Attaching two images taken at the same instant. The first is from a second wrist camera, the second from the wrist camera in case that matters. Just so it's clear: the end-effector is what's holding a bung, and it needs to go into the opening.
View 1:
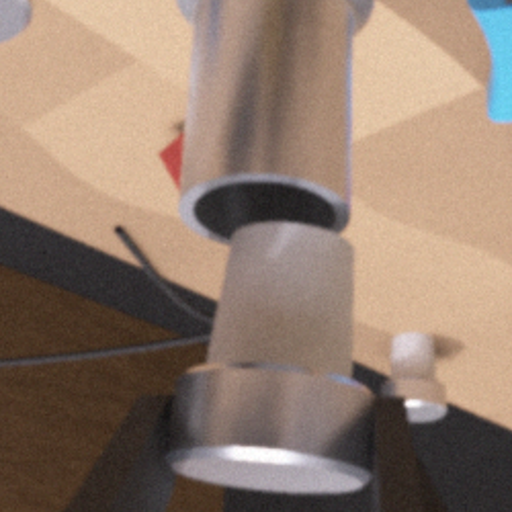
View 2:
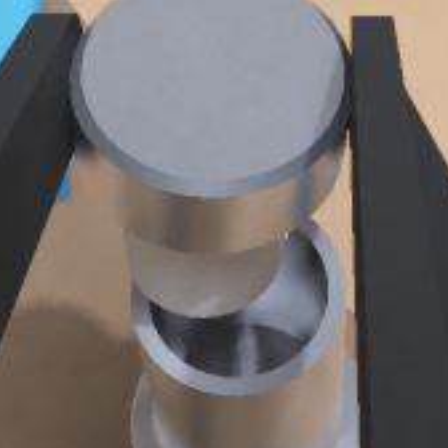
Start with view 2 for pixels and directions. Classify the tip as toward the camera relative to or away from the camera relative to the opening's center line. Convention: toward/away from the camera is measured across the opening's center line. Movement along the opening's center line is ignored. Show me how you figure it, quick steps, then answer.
View 2: tip at (204, 245), opening at (238, 290)
View 1: tip at (293, 246), opening at (265, 215)
Let g be the gap along the axis, d the offset away from view 2's camera, and s the offset to the right in view 2
s ≈ -2.9 mm
In view 2 it looks 4.7 mm out along the axis: 0.42 g + 0.91 d + 0.02 s = 4.7
In view 1 it looks 3.8 mm out along the axis: 0.9 g + 0.43 d + 0.1 s = 3.8
Solving: g = 2.6 mm, d = 4.0 mm
Answer: Away
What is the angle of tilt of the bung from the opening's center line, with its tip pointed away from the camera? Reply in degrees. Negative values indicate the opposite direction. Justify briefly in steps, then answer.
If it were straight, the bung would be seen about 27° from end-on
It's seen about 30° from end-on
Its tail end leans 30 - 27 = 3° away from the camera, so its tip points toward the camera
Answer: -3
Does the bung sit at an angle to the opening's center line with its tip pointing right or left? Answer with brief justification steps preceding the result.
Tip at (204, 245)
20 mm back along its center line: (210, 131)
If it were straight, that would be at (192, 144)
The difference has a component of 19.2 px right
At about 11.05 px/mm, that's 19.2 / 11.05 = 1.7 mm
Its tail end leans asin(1.7 / 20) = 5° that way, so its tip points left
Answer: Left
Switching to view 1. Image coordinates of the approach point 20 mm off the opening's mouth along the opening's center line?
(258, 365)
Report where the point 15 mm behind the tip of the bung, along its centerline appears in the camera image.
(280, 358)
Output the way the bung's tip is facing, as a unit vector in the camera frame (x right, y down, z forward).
[0.08, -0.94, 0.32]
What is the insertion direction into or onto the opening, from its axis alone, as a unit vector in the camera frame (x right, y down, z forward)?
[0.00, -0.92, 0.39]
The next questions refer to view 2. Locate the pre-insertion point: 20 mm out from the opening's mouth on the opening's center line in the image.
(230, 194)
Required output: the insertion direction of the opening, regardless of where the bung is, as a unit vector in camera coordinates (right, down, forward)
[-0.02, 0.65, 0.76]
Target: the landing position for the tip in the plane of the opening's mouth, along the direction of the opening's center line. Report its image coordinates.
(206, 257)
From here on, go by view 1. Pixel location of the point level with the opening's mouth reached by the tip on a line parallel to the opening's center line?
(294, 227)
